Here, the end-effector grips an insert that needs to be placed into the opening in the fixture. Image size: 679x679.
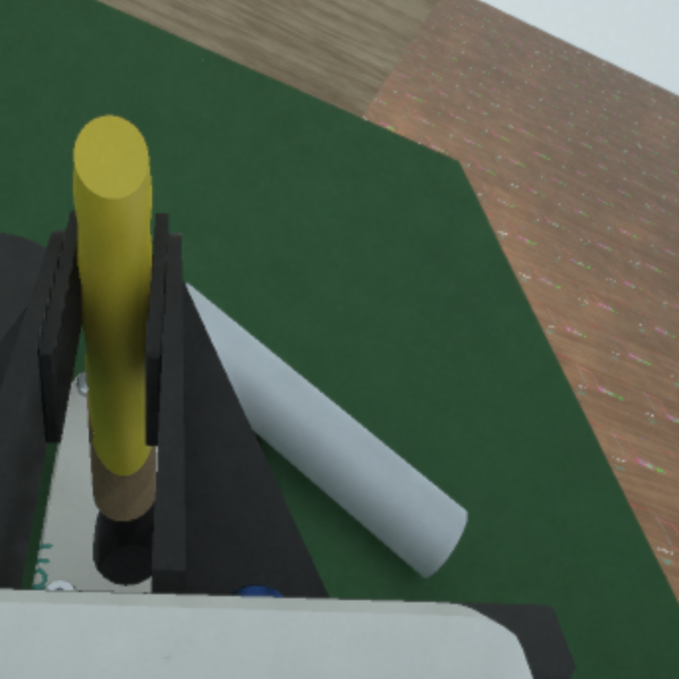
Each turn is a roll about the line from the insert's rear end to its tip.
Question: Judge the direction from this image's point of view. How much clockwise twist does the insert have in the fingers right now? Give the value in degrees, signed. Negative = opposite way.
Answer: -9
